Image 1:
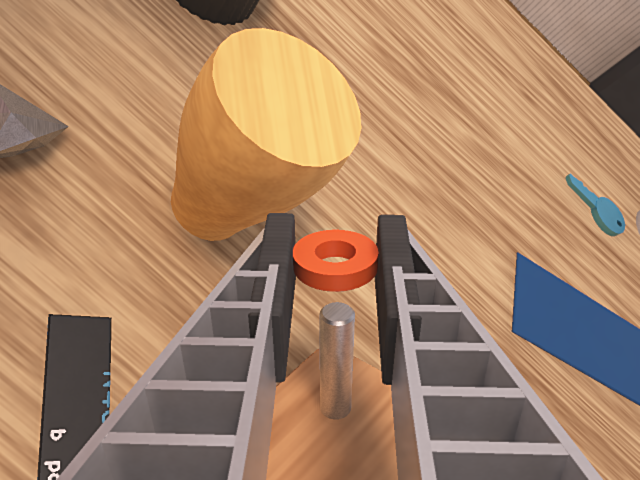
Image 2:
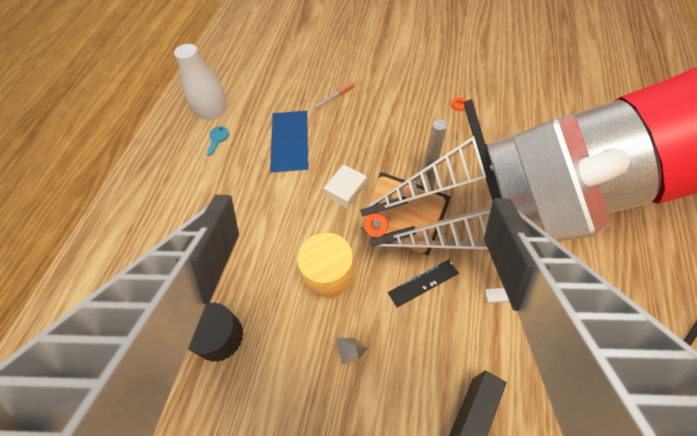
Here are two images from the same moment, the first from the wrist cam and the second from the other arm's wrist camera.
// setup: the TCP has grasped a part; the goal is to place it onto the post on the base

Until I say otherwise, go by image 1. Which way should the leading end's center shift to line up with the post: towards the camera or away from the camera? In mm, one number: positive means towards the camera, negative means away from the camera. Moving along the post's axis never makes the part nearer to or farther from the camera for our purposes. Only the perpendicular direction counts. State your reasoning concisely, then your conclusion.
Image 1: leading end at (335, 267), post at (337, 311)
Image 2: leading end at (377, 224), post at (378, 222)
Let g be the gap along the axis, d the offset away from image 1's camera, and s the offset to the right in image 1
s ≈ -0.6 mm
In image 1 it looks 9.8 mm out along the axis: 0.76 g + 0.65 d = 9.8
In image 2 it looks 1.1 mm out along the axis: 0.26 g + 0.95 d - 0.16 s = 1.1
Solving: g = 15.7 mm, d = -3.2 mm
=> -3.2
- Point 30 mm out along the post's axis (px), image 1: (339, 205)
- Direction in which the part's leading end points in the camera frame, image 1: [0.02, 0.85, 0.52]
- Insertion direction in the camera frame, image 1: [0.00, 0.83, 0.57]
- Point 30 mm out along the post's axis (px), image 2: (369, 226)
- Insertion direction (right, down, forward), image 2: [0.30, -0.10, 0.95]
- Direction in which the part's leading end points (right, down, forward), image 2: [0.34, -0.13, 0.93]
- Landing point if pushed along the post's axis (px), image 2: (381, 222)
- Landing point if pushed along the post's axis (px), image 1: (334, 320)
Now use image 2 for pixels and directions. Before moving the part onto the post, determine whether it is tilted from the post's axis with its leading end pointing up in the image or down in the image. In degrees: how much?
Up, 2°
